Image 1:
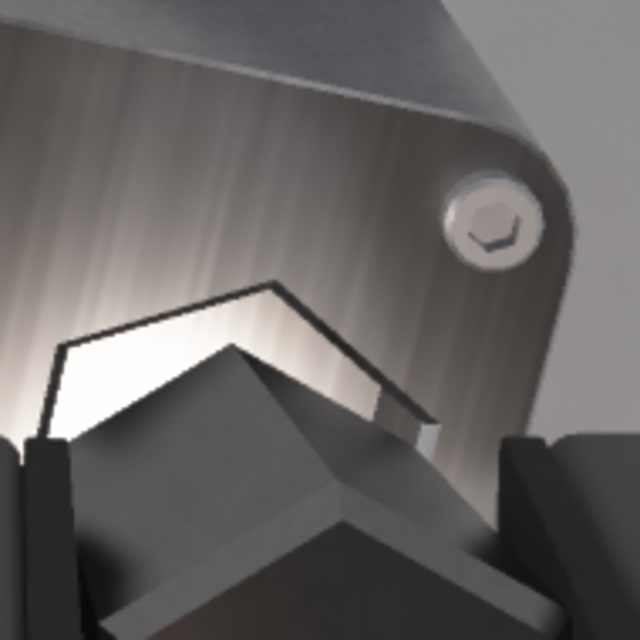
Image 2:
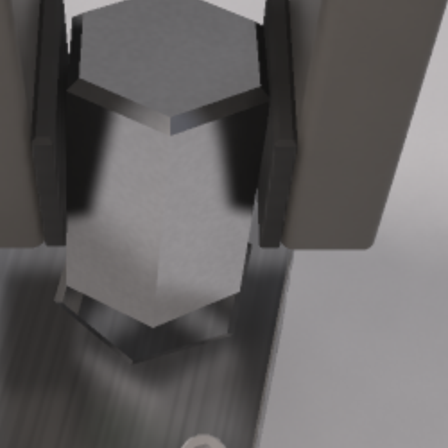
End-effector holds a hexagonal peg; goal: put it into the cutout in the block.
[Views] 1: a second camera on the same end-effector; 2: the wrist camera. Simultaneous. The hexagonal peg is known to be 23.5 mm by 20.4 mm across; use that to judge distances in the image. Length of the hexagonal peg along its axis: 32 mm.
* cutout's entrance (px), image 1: [223, 488]
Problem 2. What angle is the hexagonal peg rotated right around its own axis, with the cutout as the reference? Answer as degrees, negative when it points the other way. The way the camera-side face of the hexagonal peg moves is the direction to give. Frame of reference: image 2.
12.1
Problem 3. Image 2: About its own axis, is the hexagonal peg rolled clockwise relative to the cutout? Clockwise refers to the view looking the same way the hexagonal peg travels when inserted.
no
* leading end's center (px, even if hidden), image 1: [229, 550]
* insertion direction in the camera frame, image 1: [0.02, -0.17, 0.98]
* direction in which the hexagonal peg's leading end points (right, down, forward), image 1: [-0.05, 0.02, 1.00]
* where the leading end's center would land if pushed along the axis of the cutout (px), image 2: [153, 279]
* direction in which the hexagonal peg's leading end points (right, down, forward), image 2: [-0.07, 0.66, 0.75]
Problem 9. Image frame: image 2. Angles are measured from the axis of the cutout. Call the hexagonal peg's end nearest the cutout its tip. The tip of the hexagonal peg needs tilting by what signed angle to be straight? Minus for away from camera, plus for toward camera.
-11.1°
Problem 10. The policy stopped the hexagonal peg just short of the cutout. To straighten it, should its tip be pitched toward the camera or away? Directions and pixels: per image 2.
Its tip should be pitched away from the camera.
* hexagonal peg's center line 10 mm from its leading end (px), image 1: [258, 605]
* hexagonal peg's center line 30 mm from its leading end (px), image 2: [168, 64]
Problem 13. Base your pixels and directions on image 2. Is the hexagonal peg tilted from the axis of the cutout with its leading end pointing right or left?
left
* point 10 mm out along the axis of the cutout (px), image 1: [238, 572]
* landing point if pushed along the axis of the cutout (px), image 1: [221, 504]
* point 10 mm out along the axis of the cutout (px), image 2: [153, 230]
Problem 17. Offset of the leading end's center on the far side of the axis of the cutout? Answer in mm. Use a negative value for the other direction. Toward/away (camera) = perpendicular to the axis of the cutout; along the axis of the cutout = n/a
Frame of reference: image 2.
-1.0
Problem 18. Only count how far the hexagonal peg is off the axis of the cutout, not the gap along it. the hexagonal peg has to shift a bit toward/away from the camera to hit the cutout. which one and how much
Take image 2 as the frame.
away, 1.0 mm
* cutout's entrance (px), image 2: [154, 272]
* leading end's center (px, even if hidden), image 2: [152, 257]
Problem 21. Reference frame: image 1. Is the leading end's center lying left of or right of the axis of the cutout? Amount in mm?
left, 0.3 mm
